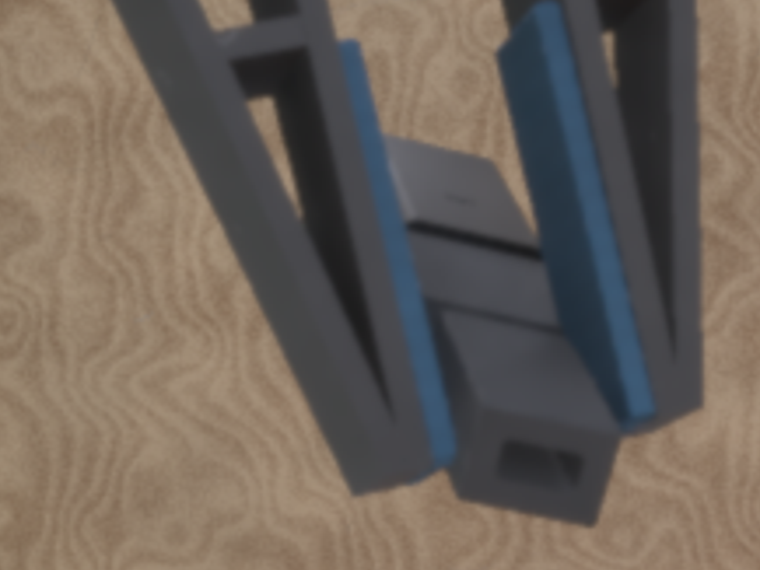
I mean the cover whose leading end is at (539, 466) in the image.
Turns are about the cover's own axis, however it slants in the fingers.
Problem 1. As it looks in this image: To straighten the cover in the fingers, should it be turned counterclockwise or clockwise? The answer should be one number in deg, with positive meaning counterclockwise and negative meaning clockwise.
22
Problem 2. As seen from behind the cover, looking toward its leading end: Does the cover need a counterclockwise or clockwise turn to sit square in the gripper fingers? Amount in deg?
22 degrees clockwise
